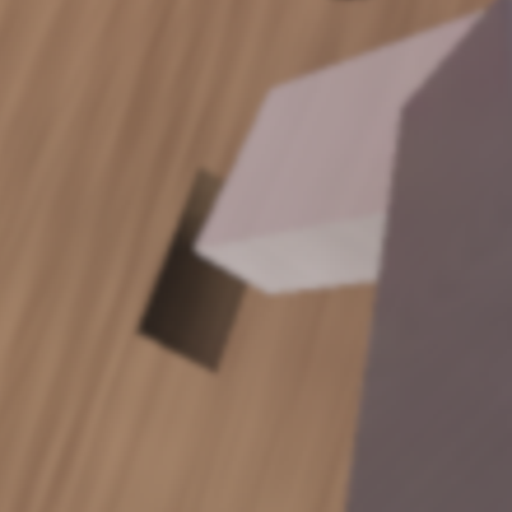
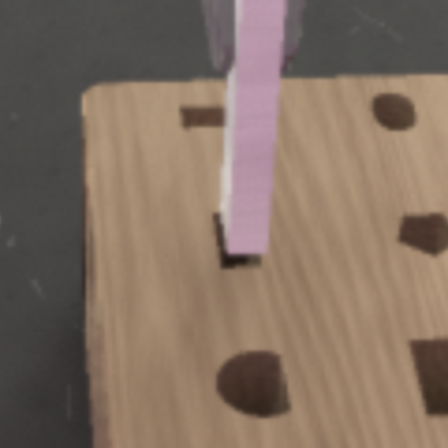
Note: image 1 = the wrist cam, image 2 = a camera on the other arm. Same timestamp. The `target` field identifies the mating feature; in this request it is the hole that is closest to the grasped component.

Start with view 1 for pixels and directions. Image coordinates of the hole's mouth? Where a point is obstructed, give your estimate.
(207, 268)
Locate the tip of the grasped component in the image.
(267, 190)
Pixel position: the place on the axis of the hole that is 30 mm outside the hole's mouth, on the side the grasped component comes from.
(374, 196)
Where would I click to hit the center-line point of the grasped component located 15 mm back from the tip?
(343, 171)
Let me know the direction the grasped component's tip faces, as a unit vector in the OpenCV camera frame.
[-0.44, 0.23, 0.87]
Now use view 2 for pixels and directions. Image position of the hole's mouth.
(236, 239)
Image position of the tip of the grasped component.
(243, 232)
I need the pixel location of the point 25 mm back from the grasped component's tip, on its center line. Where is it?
(249, 129)
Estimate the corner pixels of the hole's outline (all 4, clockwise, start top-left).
(212, 212), (252, 211), (262, 266), (220, 268)
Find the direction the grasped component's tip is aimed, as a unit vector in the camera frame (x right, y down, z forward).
[-0.01, 0.75, 0.67]
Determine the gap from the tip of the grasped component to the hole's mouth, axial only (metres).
0.0079
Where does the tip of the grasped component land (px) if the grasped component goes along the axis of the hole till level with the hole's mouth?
(240, 259)
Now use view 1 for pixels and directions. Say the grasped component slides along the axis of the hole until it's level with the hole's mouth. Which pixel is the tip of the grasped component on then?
(228, 209)
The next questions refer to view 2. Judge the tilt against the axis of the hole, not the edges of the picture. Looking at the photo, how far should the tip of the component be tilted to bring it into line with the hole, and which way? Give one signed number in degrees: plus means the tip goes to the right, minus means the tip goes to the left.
-2°
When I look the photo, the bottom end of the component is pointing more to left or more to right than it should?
right
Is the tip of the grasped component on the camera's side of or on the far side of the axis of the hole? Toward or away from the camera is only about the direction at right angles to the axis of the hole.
camera's side
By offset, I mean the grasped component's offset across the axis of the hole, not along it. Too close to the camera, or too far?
Too close.
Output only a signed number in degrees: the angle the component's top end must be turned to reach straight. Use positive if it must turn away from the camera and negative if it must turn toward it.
-8
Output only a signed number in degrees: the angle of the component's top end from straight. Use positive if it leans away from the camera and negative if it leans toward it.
8
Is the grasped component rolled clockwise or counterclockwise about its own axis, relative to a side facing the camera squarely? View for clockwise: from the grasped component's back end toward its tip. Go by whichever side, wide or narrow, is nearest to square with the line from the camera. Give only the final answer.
counterclockwise
